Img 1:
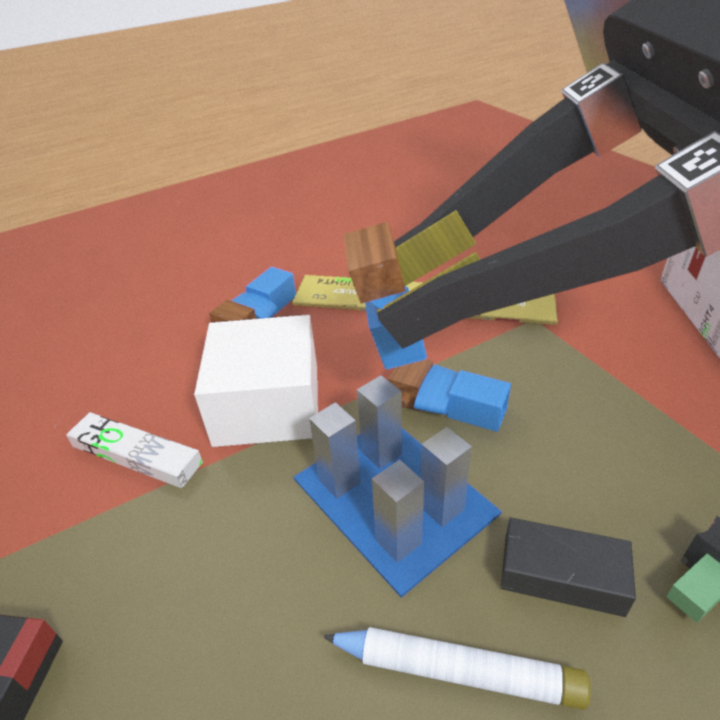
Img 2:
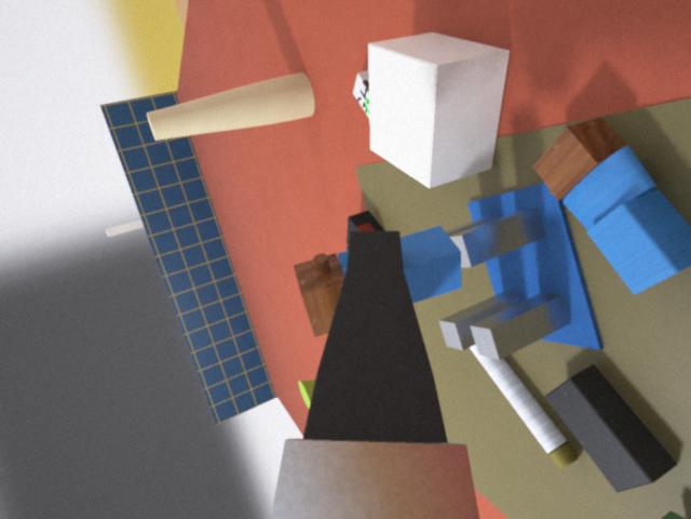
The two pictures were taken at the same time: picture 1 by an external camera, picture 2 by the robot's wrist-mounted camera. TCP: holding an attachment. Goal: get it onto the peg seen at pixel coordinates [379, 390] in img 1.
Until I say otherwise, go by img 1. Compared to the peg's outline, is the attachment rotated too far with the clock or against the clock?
with
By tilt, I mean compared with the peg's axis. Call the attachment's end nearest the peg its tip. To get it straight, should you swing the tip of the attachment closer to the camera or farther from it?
closer
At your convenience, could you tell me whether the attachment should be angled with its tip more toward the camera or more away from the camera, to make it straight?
Toward
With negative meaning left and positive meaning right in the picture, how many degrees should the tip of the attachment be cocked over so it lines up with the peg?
-12.4°
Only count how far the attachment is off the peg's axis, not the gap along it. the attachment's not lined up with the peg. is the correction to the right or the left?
to the left
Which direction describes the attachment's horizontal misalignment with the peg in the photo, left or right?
Right
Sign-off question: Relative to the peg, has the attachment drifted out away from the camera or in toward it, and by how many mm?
Out away from the camera, 11 mm
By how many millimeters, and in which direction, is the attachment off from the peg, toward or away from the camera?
11 mm away from the camera
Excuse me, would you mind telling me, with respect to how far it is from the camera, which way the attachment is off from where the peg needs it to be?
Too far from the camera
